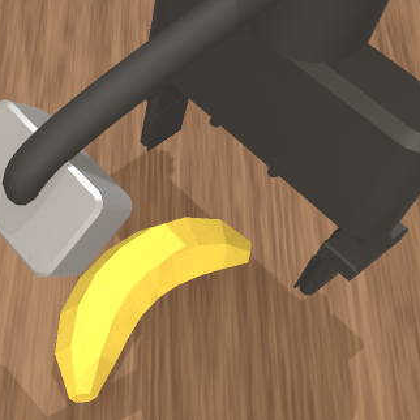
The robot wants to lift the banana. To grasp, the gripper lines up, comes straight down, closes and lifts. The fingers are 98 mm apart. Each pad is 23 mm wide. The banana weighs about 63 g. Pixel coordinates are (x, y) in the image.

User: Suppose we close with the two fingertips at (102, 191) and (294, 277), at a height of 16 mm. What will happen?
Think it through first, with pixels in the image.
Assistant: Way in: clear.
The fingers overlap it by 12 mm from their tips.
They meet a corner or a slope.
That's too steep for friction to hold.
Answer: It slips out of the fingers as they lift.
